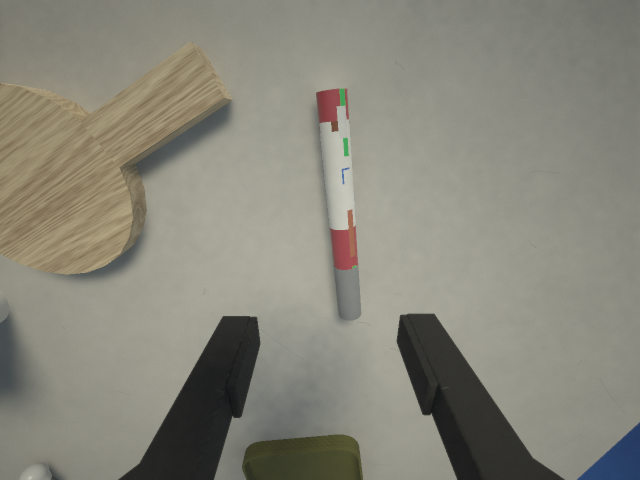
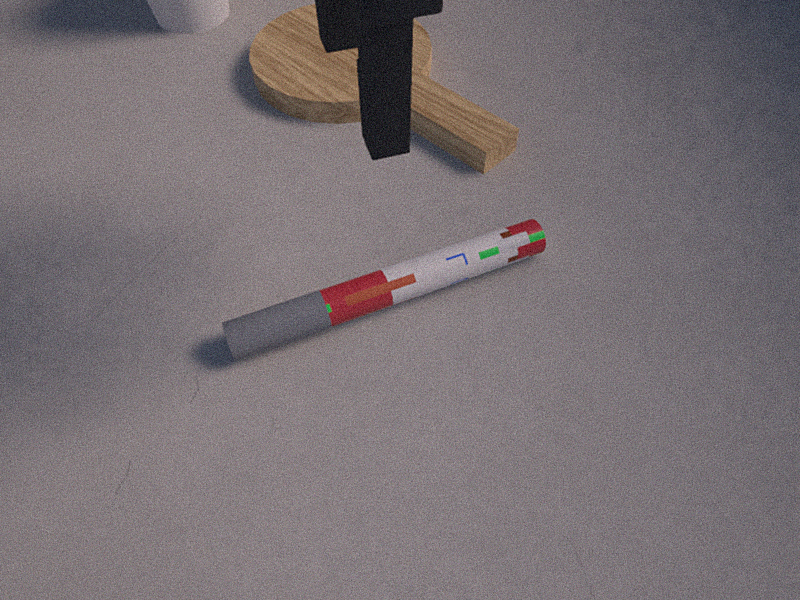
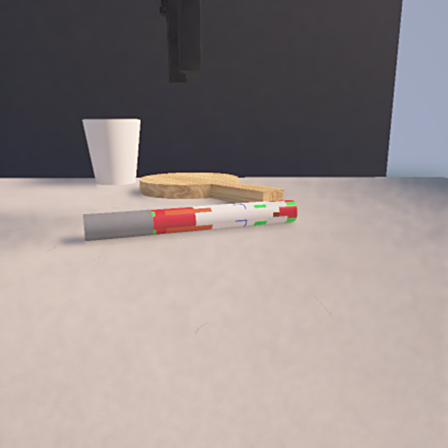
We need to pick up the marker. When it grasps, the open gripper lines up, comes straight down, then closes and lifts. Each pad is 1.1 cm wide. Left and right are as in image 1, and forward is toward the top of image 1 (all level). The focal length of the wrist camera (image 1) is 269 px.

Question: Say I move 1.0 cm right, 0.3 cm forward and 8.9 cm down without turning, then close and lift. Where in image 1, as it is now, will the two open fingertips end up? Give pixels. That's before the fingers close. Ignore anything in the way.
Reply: (304, 223) and (376, 222)

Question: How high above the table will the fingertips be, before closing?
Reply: 0.7 cm

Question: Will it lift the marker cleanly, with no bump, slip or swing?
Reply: Yes.

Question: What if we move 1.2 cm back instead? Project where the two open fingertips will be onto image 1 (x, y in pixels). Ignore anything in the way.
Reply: (262, 357) and (393, 355)

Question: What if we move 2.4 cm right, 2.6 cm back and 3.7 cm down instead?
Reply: (329, 318) and (421, 317)

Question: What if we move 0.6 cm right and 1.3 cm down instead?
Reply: (282, 305) and (404, 303)
